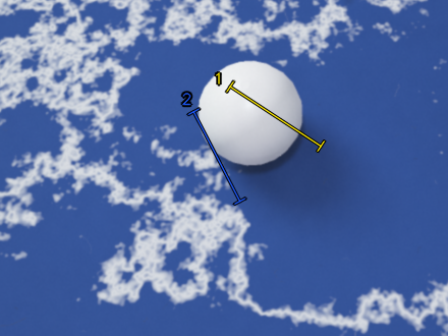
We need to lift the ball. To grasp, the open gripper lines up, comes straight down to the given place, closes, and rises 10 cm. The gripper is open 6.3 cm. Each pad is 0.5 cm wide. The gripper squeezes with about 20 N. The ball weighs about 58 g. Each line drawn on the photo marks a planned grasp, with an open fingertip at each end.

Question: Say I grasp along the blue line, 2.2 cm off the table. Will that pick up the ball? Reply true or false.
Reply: false
